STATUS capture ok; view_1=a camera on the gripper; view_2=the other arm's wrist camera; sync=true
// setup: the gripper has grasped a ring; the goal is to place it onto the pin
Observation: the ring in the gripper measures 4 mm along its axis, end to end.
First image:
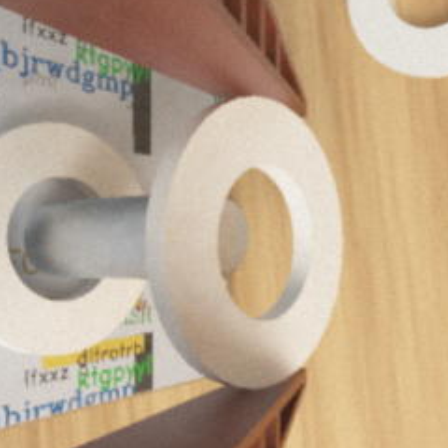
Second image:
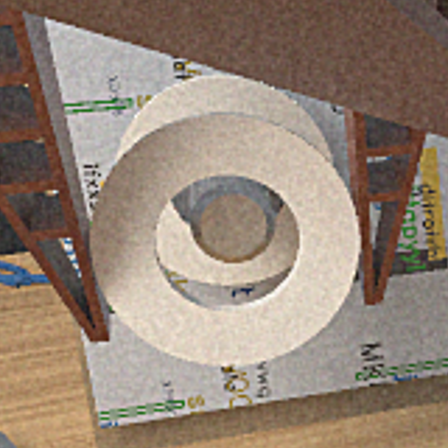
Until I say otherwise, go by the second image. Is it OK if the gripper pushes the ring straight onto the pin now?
Yes. It's lined up and straight, so push it straight on.
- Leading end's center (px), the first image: [250, 242]
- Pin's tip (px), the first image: [226, 235]
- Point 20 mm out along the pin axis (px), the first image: [314, 234]
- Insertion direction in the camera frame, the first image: [-0.83, 0.01, 0.55]
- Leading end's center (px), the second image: [228, 239]
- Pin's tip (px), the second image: [233, 225]
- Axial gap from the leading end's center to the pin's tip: 4 mm
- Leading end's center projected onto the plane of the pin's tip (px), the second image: [228, 234]
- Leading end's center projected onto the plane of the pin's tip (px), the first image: [233, 242]
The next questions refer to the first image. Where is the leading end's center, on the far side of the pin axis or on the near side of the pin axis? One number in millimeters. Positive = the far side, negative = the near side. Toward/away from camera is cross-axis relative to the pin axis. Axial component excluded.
+2
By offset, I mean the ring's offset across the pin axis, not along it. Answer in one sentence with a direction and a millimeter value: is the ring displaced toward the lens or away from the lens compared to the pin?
It is displaced 2 mm away from the lens.
